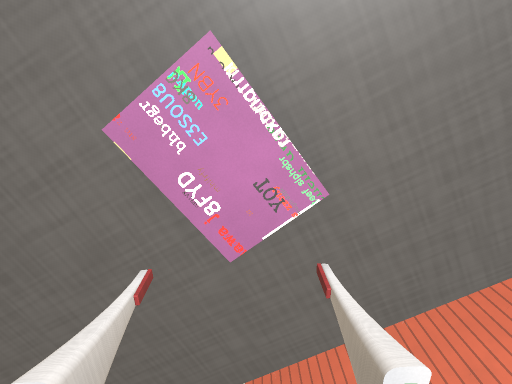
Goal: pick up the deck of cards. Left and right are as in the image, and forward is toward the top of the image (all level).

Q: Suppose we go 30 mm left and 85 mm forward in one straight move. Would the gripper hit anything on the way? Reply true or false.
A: true
